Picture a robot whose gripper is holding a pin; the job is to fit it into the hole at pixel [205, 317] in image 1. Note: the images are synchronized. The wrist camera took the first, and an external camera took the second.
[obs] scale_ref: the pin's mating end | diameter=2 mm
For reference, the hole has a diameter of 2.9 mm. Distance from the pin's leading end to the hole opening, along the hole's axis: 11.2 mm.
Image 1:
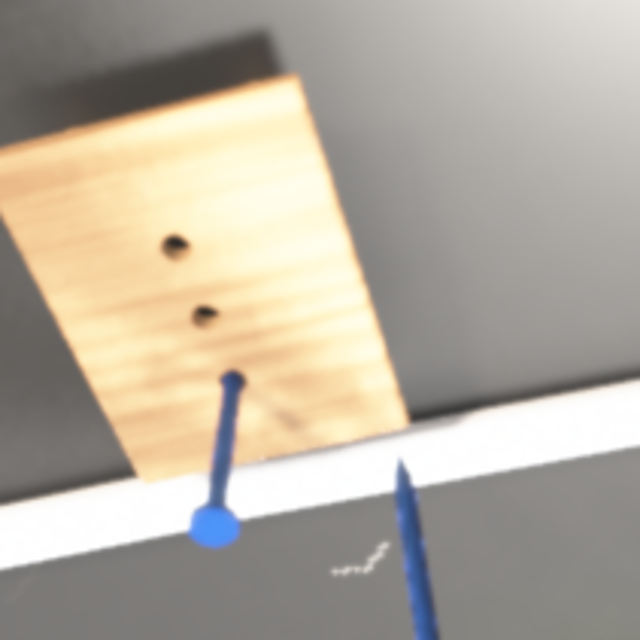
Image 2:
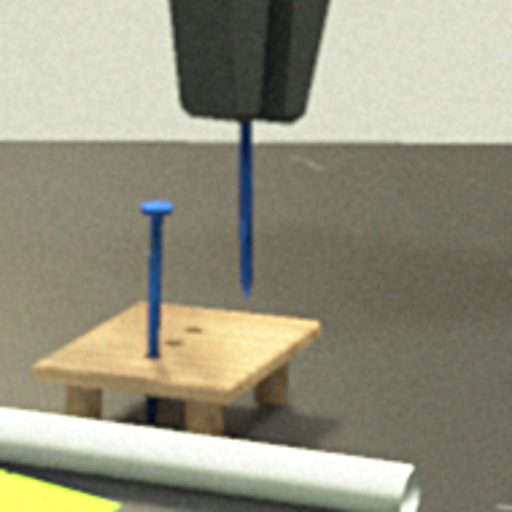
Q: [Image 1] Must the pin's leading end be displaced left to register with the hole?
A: Yes

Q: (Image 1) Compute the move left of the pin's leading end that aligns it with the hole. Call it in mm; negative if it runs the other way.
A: 18.8

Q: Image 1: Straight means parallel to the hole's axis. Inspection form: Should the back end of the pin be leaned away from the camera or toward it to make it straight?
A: The back end should be leaned 10° toward the camera.

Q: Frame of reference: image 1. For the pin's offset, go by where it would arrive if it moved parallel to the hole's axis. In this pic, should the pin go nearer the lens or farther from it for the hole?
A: Nearer
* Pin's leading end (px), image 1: (398, 453)
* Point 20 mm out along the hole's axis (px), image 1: (182, 447)
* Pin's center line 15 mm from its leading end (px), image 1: (419, 586)
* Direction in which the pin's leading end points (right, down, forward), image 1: [-0.15, -0.75, 0.64]
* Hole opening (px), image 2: (174, 343)
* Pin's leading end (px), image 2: (246, 298)
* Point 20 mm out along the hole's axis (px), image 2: (177, 206)
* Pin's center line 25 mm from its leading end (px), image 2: (245, 130)
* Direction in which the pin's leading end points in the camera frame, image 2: [-0.03, 0.94, 0.34]
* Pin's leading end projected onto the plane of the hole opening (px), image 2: (244, 377)
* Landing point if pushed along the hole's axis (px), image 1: (395, 384)
